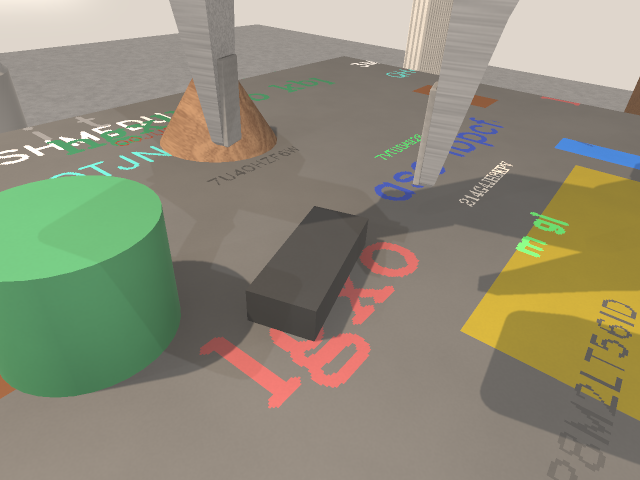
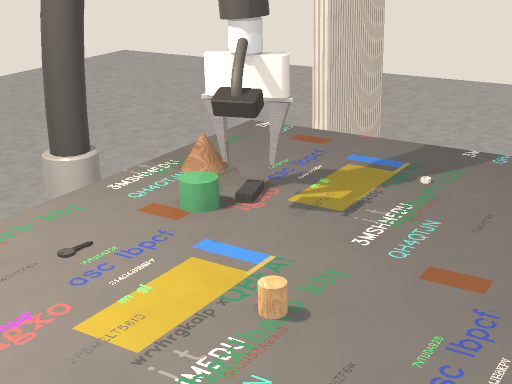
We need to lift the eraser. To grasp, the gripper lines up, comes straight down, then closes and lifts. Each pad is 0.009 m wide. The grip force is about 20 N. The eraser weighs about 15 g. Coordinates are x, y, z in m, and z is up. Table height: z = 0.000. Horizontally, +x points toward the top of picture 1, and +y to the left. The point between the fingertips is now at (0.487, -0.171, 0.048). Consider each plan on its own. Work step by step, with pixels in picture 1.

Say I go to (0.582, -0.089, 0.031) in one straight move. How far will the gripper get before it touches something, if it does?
Path of the gripper's tip: (319, 160) to (161, 110)
Height above the table: 0.048 m to 0.031 m
Nothing is in the way.
Answer: All the way

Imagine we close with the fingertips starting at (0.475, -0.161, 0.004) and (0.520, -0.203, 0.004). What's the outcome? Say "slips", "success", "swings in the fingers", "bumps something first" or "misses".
Open fingertips: (286, 289) and (387, 226)
Their height above the table: 0.004 m
Way in: a finger hits the eraser at (278, 266).
Answer: bumps something first

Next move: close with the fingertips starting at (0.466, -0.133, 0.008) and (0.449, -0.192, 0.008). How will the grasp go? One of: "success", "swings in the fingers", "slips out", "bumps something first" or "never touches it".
Open fingertips: (199, 296) and (383, 343)
Their height above the table: 0.008 m
Way in: a finger hits the cylinder at (159, 213).
Answer: bumps something first

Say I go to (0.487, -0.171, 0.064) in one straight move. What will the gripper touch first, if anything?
Path of the gripper's tip: (319, 160) to (322, 112)
Height above the table: 0.048 m to 0.064 m
Nothing is in the way.
Answer: Nothing

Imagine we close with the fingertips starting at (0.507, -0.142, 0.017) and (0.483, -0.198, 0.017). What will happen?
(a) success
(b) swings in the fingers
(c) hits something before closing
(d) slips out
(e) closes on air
Open fingertips: (243, 211) and (392, 251)
Their height above the table: 0.017 m
Way in: clear.
Between the pads: nothing. They close 0.003 m short of it.
Answer: e
